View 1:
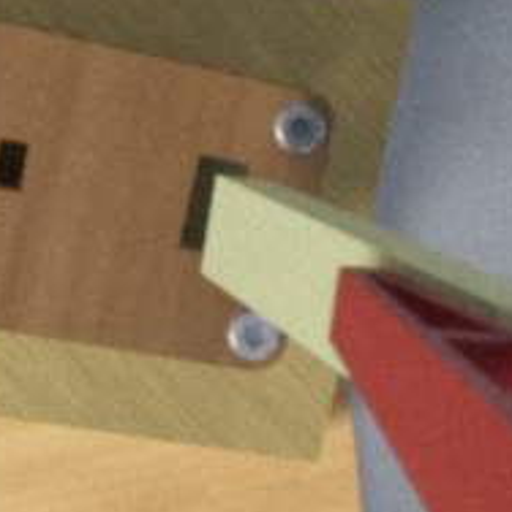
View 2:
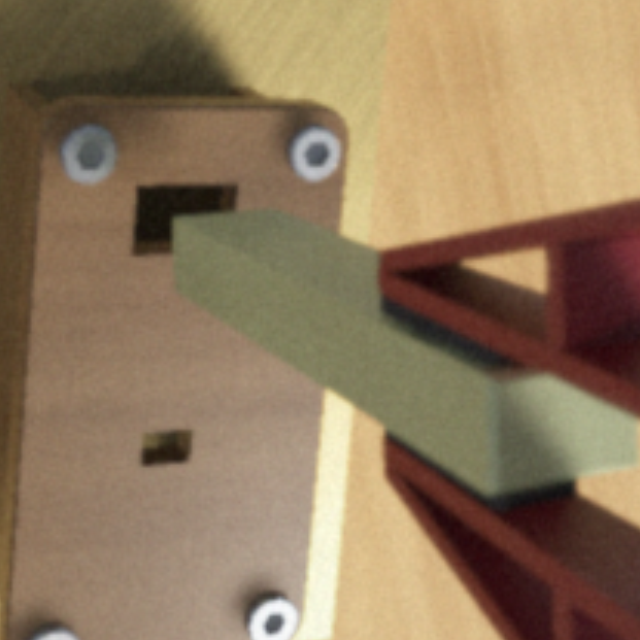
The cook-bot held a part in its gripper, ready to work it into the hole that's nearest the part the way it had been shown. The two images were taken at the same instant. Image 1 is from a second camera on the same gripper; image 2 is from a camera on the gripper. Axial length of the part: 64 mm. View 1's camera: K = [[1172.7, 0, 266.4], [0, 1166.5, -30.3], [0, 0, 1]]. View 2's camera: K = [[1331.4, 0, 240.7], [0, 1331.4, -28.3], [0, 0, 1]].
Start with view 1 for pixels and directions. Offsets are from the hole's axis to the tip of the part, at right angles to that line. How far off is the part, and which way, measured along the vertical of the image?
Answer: 0.7 mm toward the bottom
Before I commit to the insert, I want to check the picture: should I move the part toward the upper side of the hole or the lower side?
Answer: Move it toward the upper side in the picture.
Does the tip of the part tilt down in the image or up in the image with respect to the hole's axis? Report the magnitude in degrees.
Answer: Up, 2°
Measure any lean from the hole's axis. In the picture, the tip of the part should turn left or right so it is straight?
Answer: right
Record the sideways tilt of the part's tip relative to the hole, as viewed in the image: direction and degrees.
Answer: Left, 7°
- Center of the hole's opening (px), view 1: [219, 206]
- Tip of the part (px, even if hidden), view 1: [237, 225]
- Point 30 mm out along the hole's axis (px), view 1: [277, 247]
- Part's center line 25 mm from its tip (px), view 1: [319, 271]
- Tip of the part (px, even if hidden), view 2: [223, 247]
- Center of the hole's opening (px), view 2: [185, 219]
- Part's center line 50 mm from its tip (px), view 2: [457, 367]
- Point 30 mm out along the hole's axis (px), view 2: [283, 307]
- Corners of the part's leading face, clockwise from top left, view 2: [175, 221], [268, 212], [270, 273], [177, 284]
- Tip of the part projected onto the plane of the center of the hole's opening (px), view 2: [191, 219]
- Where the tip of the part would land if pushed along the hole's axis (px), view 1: [218, 212]
